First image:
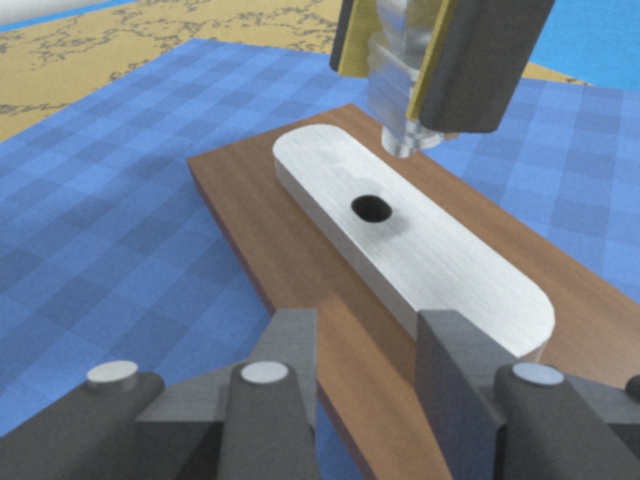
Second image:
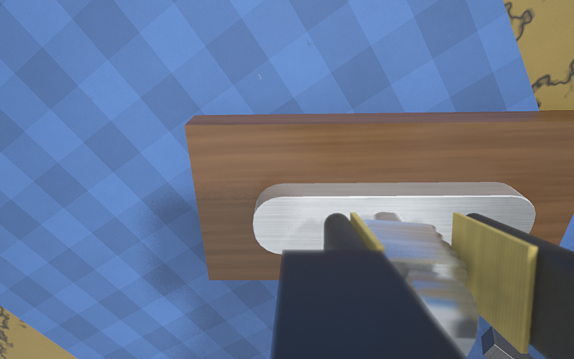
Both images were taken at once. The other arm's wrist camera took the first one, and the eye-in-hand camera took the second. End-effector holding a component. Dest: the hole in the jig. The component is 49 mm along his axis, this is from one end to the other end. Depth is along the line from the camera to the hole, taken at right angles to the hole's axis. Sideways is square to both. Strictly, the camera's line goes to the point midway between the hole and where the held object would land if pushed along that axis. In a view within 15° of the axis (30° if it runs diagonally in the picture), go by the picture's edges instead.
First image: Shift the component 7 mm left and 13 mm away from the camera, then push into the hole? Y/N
No. That move goes the wrong way. Swing the component's back end 3° left, pivoting on its leading end. Twist it 7° counterclockwise, as seen from its back end. Shift the component 7 mm left and 13 mm toward the camera. Then guide it straight in.
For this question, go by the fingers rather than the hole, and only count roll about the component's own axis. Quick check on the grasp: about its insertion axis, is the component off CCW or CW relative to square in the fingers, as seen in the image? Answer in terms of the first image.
CW
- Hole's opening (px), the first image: [371, 208]
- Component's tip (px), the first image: [398, 146]
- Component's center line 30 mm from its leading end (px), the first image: [409, 39]
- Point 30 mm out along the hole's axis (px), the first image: [370, 112]
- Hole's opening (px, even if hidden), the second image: [388, 232]
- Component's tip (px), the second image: [385, 221]
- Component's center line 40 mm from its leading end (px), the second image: [438, 314]
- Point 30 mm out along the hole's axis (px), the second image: [414, 288]
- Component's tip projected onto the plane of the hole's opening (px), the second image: [377, 203]
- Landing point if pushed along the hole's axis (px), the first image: [397, 181]
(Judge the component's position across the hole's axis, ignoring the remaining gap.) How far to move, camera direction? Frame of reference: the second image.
15 mm away from the camera.
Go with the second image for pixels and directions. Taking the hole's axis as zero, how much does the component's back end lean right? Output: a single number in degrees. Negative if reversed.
3
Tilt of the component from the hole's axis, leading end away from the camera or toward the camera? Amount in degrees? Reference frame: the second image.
0°
